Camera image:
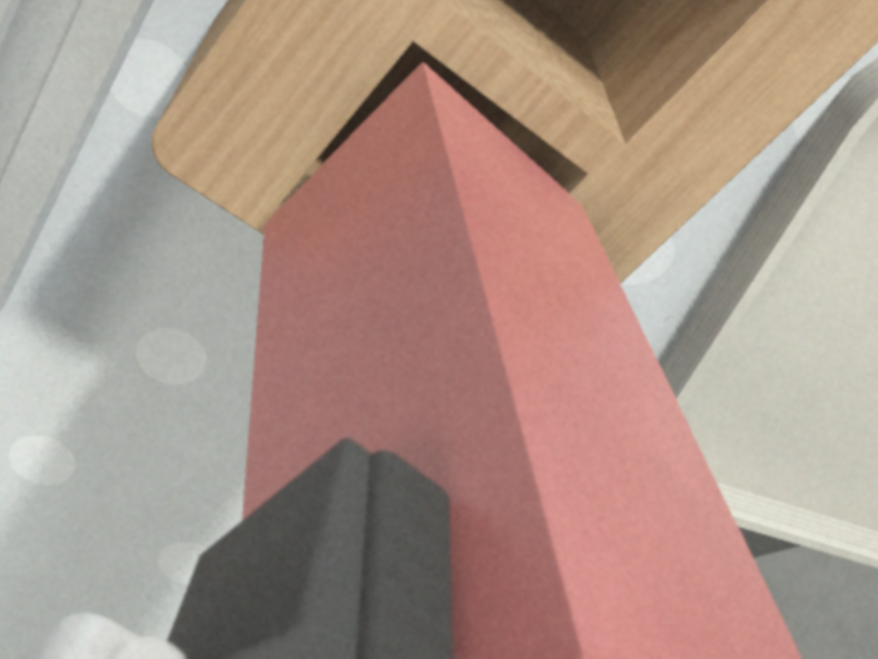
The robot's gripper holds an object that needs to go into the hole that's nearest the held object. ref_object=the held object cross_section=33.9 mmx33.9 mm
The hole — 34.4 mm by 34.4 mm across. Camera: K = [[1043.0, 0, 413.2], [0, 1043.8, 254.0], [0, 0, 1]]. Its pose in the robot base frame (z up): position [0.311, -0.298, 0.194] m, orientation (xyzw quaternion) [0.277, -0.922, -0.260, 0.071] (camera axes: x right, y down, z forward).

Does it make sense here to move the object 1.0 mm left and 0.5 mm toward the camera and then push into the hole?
Not yet. That move goes the wrong way. Swing the object's tail end 5.7° left, pivoting on its leading end. Turn it 5.8° counterclockwise, as seen from its tail end. Shift the object 1.0 mm right and 0.5 mm toward the camera. Then push it straight in.

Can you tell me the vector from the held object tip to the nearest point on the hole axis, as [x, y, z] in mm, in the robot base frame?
[-0.6, -1.0, 0.0]

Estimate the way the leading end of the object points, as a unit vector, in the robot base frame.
[0.08, 0.07, -1.00]

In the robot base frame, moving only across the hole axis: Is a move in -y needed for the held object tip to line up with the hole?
yes

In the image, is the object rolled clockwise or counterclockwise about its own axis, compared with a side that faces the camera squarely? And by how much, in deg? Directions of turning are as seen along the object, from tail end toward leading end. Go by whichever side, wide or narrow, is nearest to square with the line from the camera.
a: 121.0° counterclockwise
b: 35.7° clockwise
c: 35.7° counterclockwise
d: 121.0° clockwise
c

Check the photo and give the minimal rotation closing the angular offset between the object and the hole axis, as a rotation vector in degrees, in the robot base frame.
[-4, 4, 0]
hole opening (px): (431, 189)
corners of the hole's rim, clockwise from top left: (413, 40), (588, 173), (447, 317), (278, 205)
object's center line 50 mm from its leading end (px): (468, 431)
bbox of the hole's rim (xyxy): [278, 40, 588, 317]
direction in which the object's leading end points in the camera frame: [-0.09, -0.50, 0.86]
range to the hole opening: 16.3 cm
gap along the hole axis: 7.1 mm
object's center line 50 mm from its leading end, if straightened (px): (423, 437)
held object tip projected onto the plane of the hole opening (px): (425, 192)
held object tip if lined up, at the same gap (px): (431, 211)
